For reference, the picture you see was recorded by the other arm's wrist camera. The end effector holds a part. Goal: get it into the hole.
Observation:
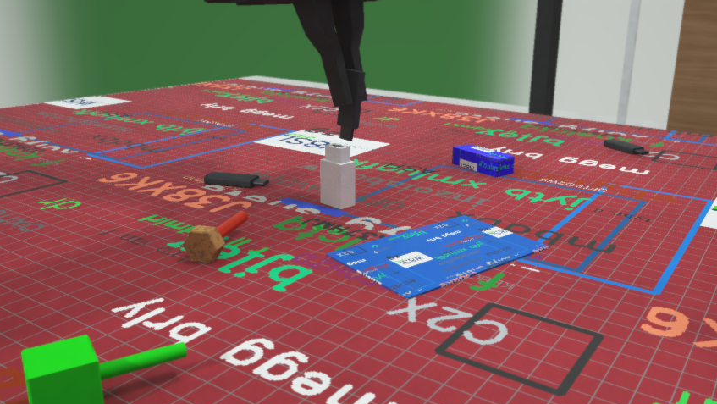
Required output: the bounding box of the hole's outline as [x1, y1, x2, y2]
[330, 144, 344, 147]

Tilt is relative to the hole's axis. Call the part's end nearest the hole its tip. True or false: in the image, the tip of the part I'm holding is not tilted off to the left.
False

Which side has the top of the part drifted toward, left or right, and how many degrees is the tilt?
Right, 6.8°

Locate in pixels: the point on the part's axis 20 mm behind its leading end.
[350, 102]

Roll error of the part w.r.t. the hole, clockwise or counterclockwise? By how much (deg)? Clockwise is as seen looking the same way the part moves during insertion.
Unclear from this view: probably between 19.0° clockwise and 12.0° counterclockwise. I'd look again from closer, or from another side.

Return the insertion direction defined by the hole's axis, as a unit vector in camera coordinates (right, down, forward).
[-0.02, 0.96, 0.28]

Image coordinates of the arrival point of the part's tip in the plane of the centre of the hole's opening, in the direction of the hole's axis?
[345, 145]

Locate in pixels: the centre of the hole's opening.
[337, 145]

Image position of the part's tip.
[345, 139]

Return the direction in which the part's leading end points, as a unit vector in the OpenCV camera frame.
[-0.14, 0.96, 0.25]

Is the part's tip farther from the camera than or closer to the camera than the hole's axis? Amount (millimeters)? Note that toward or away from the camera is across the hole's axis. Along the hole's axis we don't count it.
Unclear from this view: somewhere between 3.0 mm closer and 8.0 mm farther. A closer look or another angle would help.

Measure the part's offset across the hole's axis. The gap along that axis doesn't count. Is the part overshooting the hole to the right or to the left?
right

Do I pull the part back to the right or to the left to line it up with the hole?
left
